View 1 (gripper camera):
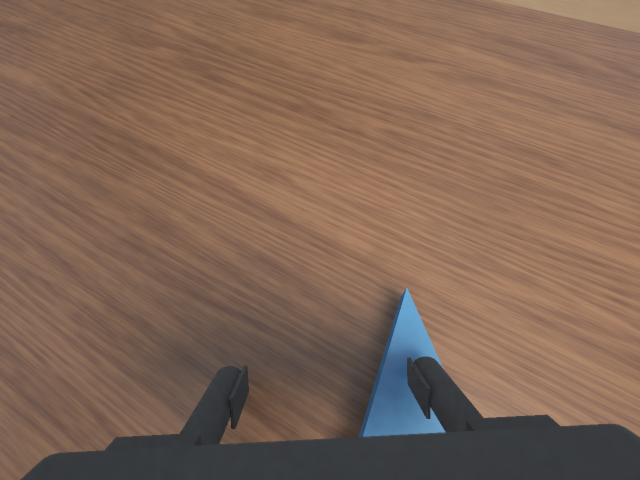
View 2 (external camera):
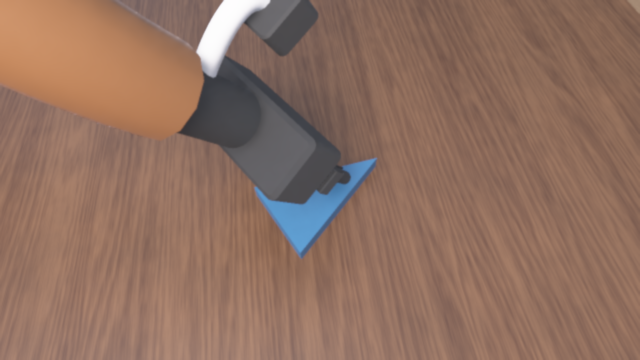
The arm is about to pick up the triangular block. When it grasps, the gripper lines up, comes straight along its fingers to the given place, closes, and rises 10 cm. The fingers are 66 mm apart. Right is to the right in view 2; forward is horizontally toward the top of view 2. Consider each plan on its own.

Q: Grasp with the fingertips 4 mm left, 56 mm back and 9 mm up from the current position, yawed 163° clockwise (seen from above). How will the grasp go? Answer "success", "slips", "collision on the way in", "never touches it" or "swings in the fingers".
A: never touches it

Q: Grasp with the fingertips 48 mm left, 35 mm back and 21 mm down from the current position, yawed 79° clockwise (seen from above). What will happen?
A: A finger hits the table on the way in.
